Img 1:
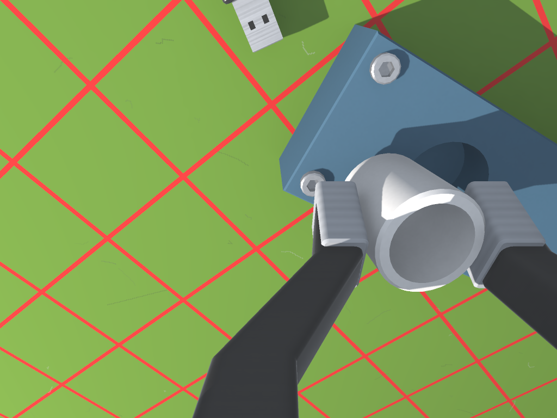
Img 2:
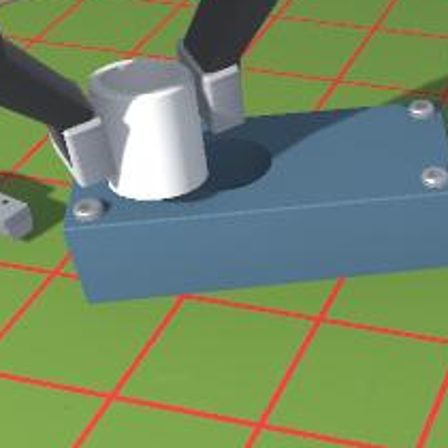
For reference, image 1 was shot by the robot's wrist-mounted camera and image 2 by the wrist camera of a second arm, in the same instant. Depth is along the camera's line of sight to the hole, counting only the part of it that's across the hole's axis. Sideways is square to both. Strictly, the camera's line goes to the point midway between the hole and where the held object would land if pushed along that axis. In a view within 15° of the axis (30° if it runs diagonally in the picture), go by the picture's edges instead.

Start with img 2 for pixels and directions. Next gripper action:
Swing the held component's tail end 3.9 degrees to the left and 6.3 degrees nearer to the camera, pivoting on its leading end. Move the held component 15.7 mm to the right and 6.6 mm further from the camera. Then push it straight in.
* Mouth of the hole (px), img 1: (444,183)
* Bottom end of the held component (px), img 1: (382,197)
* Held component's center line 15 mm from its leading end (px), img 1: (410,223)
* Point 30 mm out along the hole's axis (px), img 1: (511,251)
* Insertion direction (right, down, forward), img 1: [-0.04, -0.48, 0.88]
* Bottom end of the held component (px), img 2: (158,176)
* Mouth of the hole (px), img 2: (225,164)
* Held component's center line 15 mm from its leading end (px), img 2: (147,116)
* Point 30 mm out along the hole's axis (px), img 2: (201,50)
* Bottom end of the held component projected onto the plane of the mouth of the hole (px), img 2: (162,191)
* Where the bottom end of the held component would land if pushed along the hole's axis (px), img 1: (378,189)
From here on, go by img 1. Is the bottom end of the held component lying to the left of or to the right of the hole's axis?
Left
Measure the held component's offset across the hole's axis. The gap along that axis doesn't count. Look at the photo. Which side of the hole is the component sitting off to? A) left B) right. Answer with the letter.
A
